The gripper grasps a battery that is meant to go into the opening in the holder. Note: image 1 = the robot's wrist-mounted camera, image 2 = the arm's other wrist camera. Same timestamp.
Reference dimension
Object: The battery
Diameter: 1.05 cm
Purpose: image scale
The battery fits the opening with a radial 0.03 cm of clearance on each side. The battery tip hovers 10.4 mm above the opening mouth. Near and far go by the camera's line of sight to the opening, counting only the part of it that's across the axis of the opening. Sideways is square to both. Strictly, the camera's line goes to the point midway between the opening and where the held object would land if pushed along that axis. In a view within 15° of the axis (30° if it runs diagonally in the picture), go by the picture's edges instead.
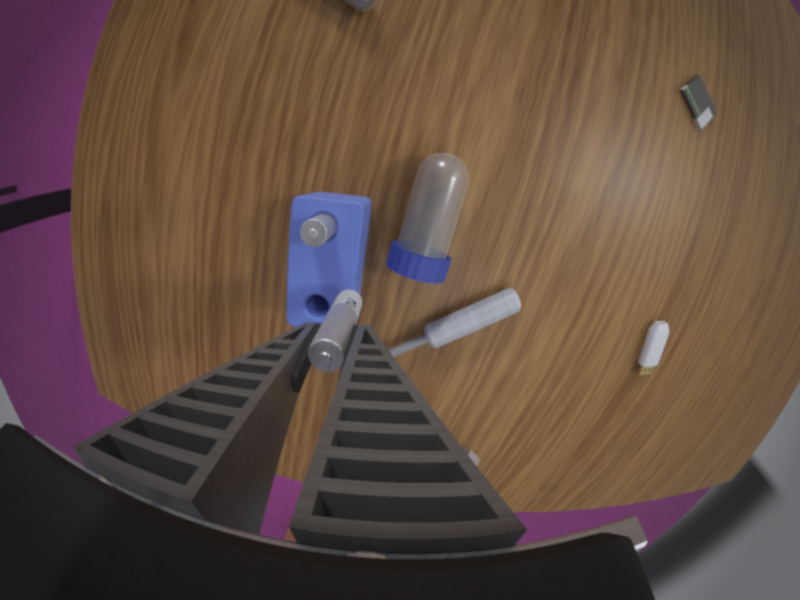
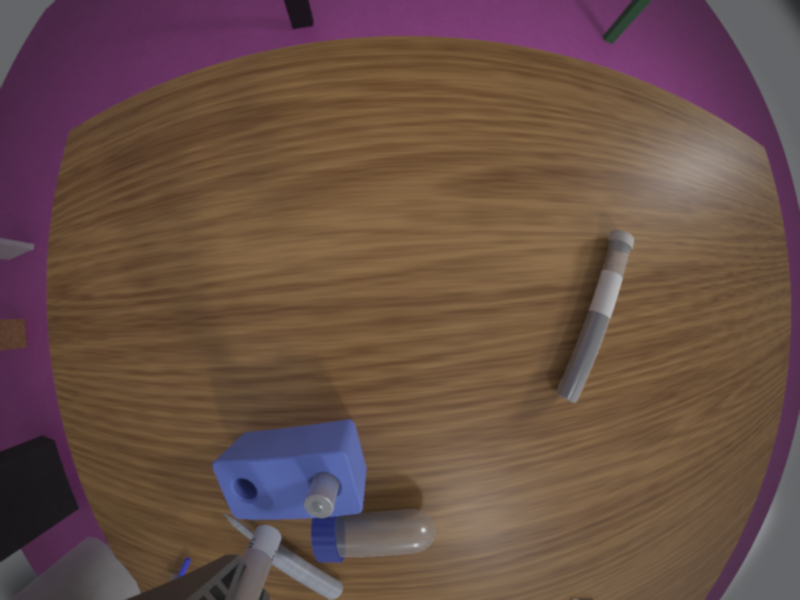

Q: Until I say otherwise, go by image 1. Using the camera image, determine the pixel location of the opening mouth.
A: [316, 307]
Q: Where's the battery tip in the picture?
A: [349, 301]
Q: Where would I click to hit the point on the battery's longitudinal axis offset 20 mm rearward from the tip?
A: [340, 321]
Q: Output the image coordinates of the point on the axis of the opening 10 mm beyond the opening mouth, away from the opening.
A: [310, 316]
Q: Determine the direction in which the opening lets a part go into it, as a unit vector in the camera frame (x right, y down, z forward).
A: [0.03, -0.37, 0.93]
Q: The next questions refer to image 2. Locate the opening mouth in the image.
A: [244, 490]
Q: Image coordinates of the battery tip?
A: [268, 533]
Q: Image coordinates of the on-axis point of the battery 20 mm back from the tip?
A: [254, 566]
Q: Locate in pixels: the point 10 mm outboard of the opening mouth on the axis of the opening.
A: [235, 502]
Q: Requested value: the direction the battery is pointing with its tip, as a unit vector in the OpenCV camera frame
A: [-0.06, 0.02, 1.00]
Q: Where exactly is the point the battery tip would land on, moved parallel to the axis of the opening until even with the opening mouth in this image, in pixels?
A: [275, 519]
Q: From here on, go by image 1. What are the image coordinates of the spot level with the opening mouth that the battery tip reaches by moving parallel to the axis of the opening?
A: [353, 292]
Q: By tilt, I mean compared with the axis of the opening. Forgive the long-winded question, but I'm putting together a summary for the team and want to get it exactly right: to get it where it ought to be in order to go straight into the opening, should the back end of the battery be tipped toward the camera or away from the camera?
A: Away
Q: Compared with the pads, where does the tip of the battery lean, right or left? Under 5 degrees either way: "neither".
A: neither
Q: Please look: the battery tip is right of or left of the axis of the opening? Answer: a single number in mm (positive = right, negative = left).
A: +11
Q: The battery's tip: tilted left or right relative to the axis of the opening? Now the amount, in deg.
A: 1 degree right
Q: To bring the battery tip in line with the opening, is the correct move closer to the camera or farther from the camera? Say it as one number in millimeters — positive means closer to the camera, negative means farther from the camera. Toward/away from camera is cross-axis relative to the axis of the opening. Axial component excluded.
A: -14
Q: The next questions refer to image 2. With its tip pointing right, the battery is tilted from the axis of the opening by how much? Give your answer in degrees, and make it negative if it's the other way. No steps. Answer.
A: -1
